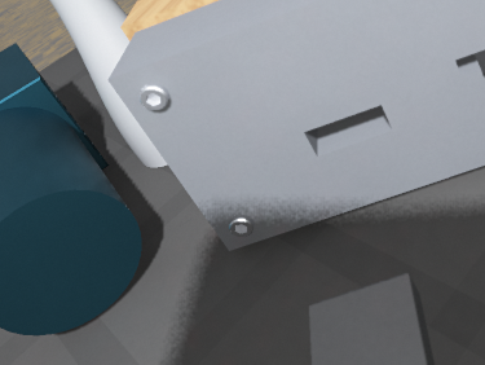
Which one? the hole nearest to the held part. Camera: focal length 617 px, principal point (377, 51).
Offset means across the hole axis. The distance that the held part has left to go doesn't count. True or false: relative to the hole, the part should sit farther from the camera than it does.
False
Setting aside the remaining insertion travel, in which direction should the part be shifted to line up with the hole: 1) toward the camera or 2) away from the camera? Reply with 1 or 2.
1
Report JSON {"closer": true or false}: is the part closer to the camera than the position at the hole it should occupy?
{"closer": false}
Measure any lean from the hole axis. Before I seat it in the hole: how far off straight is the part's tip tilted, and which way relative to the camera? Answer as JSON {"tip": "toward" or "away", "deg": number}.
{"tip": "toward", "deg": 7}
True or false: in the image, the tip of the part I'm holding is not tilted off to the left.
False
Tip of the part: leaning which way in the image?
Left
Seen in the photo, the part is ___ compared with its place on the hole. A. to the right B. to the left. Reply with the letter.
A
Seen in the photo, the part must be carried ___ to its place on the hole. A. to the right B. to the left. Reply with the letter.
B
